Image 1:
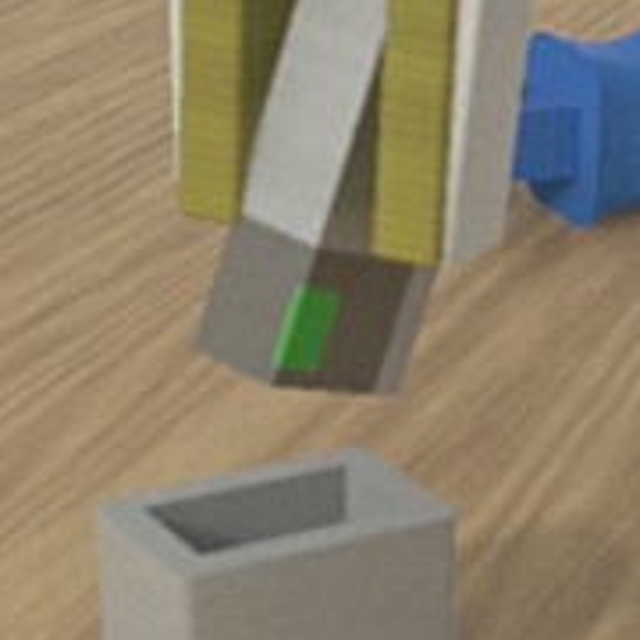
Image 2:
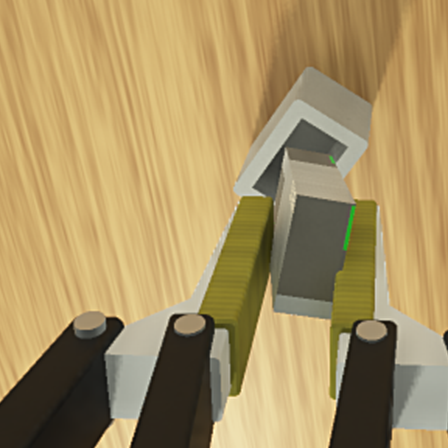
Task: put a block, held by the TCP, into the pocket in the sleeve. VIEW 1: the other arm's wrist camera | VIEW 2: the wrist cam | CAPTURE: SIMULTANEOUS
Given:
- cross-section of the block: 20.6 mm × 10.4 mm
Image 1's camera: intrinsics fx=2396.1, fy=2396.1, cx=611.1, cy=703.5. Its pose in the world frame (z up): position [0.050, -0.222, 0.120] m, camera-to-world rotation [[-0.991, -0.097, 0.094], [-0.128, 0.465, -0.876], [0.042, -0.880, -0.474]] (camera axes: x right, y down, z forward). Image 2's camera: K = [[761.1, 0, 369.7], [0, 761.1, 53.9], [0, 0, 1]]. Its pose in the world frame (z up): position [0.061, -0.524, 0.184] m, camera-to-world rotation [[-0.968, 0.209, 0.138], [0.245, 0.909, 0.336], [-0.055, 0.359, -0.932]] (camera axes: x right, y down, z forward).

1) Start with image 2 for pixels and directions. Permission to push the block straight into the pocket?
No. Swing the block's back end 6.8° to the left and 19.7° away from the viewer, pivoting on its tip. Turn it 21.3° clockwise, as seen from its back end. Shift the block 2 mm to the left and 2 mm away from the viewer. Then guide it straight in.
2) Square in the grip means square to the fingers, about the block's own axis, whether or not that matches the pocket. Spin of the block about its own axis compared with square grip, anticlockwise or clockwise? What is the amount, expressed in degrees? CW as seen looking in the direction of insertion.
clockwise, 10.0°
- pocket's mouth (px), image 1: [276, 508]
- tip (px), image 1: [297, 373]
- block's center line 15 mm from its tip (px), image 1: [343, 228]
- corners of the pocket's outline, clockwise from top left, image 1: [140, 507], [346, 464], [410, 508], [199, 556]
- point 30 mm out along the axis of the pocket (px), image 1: [268, 220]
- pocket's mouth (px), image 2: [299, 167]
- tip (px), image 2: [299, 195]
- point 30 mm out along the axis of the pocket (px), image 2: [278, 239]
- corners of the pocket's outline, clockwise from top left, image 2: [301, 117], [348, 146], [297, 214], [251, 187]
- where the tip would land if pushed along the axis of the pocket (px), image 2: [307, 163]
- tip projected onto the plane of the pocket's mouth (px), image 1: [300, 507]
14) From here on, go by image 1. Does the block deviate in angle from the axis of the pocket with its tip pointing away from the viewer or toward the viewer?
toward
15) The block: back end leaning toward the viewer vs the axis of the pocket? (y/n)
no
